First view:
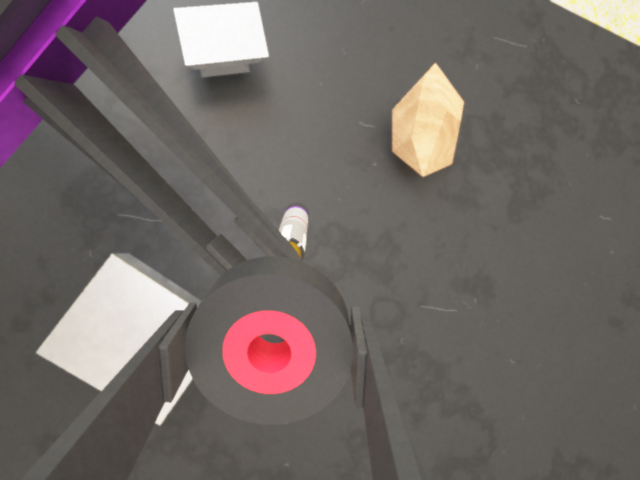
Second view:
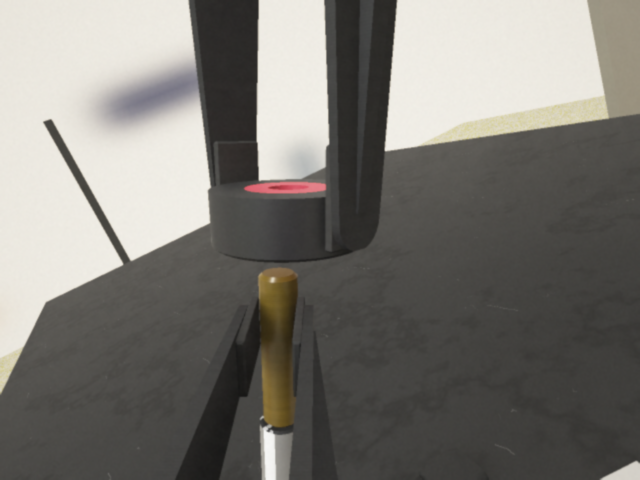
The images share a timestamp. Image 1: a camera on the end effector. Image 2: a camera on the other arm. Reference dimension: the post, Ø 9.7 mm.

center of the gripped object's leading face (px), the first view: (274, 325)
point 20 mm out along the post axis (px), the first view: (268, 335)
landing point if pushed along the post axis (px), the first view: (277, 313)
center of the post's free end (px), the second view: (277, 272)
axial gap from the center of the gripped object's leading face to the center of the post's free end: 0.71 cm
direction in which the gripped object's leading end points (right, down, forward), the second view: [0.01, 0.97, 0.24]
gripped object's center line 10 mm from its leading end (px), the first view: (270, 345)
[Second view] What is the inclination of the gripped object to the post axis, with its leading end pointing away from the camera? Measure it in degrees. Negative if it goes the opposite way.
0
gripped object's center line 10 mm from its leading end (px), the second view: (288, 202)
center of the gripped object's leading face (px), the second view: (289, 241)
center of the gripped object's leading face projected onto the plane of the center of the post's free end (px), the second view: (290, 268)
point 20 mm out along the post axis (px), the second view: (275, 191)
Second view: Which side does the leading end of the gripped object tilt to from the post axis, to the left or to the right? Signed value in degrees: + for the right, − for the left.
0
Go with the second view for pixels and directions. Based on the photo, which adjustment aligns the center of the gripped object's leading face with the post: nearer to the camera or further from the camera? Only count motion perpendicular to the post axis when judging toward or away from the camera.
nearer
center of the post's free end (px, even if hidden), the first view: (277, 299)
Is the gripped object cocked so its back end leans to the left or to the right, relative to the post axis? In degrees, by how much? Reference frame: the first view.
0°
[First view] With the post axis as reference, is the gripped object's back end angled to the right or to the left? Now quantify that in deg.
0°
